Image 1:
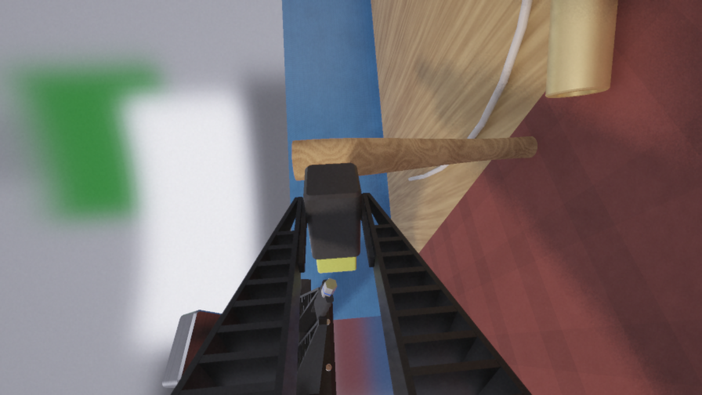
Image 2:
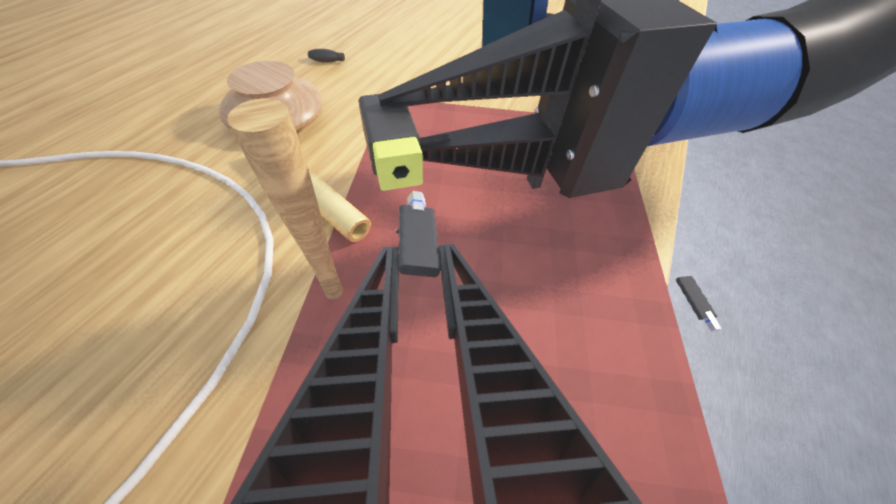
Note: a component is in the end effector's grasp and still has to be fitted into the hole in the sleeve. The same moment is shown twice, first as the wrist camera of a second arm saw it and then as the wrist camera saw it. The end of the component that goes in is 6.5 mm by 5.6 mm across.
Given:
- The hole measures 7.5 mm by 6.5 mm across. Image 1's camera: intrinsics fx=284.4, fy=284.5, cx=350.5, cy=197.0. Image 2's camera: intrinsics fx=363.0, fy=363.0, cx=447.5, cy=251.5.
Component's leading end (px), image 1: (331, 283)
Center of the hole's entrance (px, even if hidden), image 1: (336, 255)
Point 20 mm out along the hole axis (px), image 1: (337, 280)
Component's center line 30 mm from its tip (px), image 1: (321, 305)
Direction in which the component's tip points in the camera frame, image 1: [0.24, -0.63, -0.74]
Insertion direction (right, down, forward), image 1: [-0.01, -0.77, -0.64]
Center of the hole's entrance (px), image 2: (400, 172)
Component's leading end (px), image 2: (416, 197)
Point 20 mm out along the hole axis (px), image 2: (411, 207)
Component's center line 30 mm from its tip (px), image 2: (418, 249)
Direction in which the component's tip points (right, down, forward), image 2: [-0.09, -0.64, 0.77]
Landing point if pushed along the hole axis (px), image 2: (405, 164)
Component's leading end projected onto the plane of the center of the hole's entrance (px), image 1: (329, 259)
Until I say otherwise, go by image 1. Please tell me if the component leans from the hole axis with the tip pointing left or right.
Right
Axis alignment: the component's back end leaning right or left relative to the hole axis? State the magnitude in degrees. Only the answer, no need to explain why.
Left, 13°
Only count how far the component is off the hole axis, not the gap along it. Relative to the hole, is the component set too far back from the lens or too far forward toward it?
Too far forward toward the lens, 2.0 mm.
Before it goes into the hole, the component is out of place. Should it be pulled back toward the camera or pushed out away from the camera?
Pushed out
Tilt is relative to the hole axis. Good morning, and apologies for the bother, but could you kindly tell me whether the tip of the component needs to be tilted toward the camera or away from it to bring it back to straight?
Away
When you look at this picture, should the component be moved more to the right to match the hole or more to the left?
right
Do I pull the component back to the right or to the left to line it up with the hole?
right
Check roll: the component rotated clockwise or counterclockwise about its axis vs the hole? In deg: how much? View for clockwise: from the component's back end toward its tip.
Clockwise, 13°
